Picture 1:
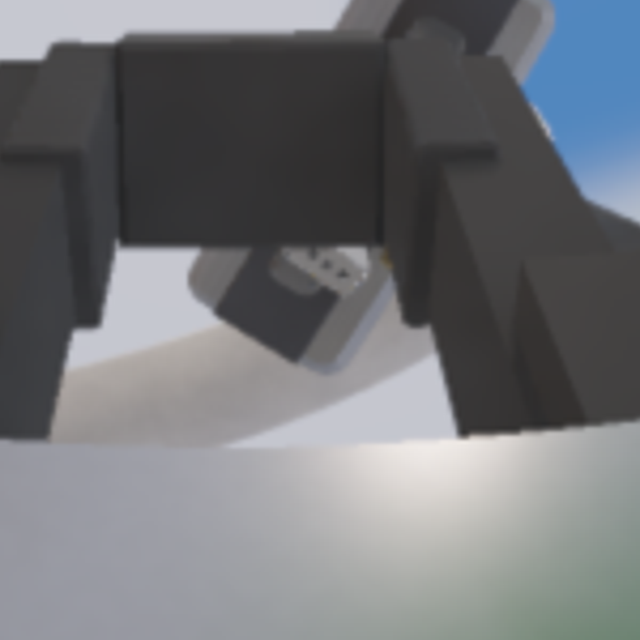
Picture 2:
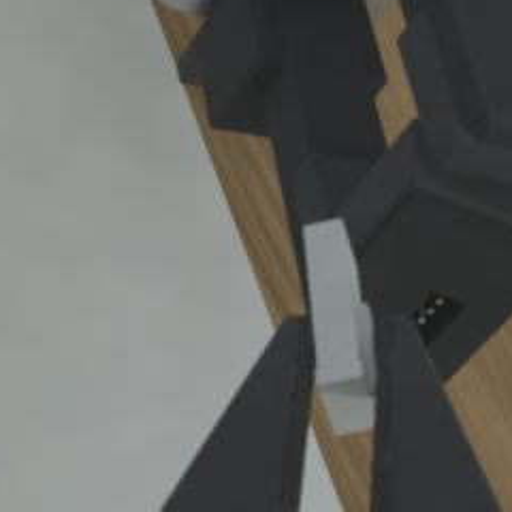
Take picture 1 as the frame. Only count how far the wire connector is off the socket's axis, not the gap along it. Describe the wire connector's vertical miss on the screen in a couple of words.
Too far down
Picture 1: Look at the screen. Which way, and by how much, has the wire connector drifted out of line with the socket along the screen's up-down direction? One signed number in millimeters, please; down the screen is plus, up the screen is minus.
+21 mm
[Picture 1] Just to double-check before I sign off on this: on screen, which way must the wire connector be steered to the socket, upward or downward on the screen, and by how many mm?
Upward, 21 mm
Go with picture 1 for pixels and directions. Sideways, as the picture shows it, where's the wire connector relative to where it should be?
Too far right
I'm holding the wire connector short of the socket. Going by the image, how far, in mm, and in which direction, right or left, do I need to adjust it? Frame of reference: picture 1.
10 mm, left
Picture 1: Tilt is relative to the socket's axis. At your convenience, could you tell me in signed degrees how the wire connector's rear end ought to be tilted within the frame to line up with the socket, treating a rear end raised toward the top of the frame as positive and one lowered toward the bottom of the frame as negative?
-10°
